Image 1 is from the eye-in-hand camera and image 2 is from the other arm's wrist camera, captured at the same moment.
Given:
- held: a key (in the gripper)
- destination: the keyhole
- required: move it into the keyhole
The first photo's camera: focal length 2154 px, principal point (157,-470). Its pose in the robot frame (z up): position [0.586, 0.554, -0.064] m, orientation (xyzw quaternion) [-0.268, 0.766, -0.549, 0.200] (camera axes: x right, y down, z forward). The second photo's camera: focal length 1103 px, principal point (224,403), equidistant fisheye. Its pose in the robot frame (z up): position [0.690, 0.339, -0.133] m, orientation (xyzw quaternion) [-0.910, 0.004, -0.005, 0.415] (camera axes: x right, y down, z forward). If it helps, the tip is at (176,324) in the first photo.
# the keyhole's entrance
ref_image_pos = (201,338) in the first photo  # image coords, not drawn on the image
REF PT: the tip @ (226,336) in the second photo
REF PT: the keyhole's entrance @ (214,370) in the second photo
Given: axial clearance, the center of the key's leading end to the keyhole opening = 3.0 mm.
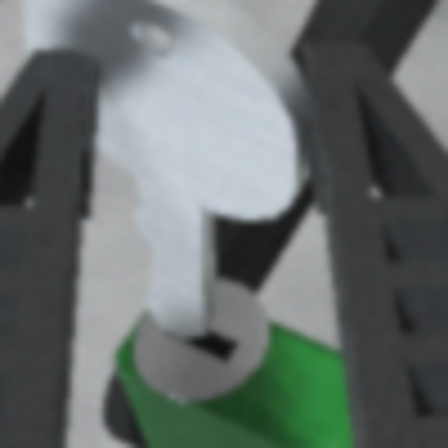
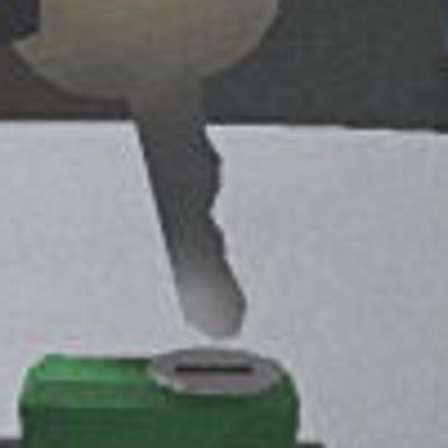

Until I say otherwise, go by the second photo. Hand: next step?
Swing the key's back end 15° right, pivoting on its tip. Twist it 3° clockwise, as seen from its back end. Move the key 1.1 mm left and 1.4 mm closer to the camera. Then slide it straight in.

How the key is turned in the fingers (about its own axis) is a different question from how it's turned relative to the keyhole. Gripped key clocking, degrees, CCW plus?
-32°
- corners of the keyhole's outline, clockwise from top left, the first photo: (177,314), (240,343), (226,363), (163,333)
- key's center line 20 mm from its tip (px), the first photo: (171,205)
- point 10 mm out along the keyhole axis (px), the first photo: (176,270)
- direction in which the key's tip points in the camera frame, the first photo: [0.03, 0.76, 0.65]
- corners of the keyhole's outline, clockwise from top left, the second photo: (175,365), (251,366), (253,375), (175,373)
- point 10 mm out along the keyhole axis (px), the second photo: (217,270)
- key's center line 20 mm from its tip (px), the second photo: (178,137)
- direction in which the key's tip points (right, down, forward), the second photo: [0.22, 0.90, 0.39]
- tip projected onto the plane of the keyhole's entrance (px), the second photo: (225,365)
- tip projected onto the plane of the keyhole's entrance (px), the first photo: (184,345)
